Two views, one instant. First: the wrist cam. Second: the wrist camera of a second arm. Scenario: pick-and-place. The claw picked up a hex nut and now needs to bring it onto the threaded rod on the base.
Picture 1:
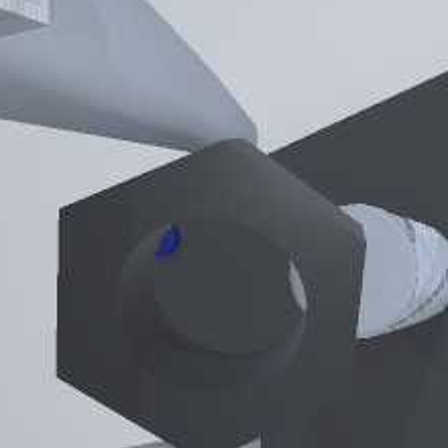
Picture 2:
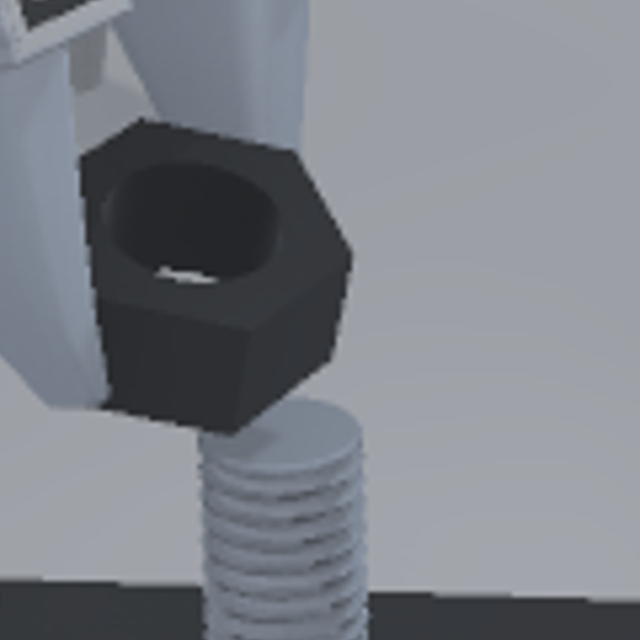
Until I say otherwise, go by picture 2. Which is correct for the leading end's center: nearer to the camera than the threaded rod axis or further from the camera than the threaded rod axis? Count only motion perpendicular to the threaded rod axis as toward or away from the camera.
Further
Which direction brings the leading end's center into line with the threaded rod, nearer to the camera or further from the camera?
Nearer
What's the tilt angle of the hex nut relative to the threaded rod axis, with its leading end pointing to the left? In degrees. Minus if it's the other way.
9
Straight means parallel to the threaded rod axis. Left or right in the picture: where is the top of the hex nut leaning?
Right
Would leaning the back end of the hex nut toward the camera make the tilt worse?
Yes
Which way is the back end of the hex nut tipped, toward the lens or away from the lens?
Toward the lens
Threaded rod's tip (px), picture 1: [351, 271]
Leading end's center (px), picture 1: [233, 279]
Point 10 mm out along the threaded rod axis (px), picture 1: [322, 270]
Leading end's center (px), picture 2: [176, 329]
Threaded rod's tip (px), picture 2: [280, 429]
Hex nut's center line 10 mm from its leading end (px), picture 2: [189, 250]
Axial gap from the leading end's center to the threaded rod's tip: 8.6 mm
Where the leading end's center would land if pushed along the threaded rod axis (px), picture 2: [180, 412]
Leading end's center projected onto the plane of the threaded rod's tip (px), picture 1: [266, 279]
